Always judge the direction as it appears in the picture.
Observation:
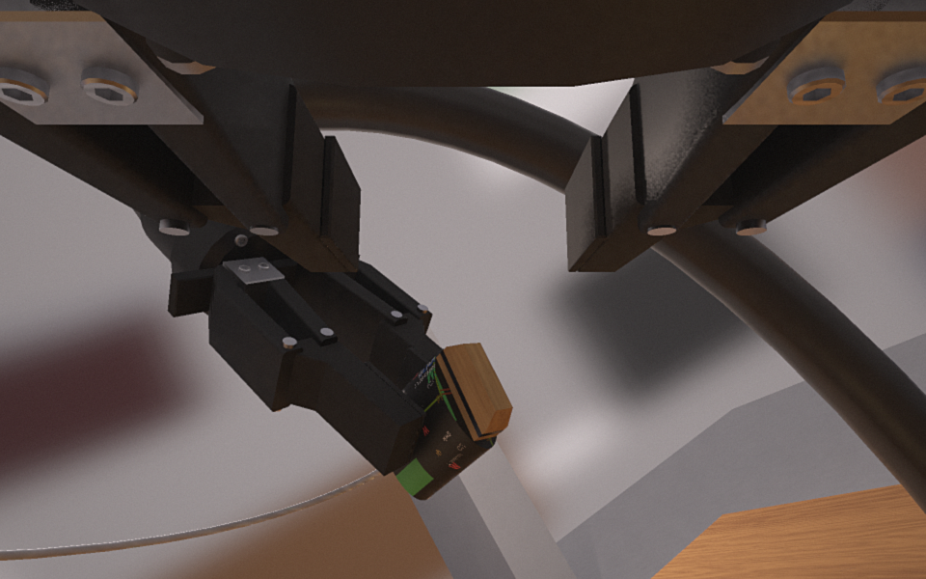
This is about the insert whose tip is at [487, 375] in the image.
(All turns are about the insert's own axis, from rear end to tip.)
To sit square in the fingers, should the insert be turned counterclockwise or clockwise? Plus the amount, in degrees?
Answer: 12 degrees counterclockwise
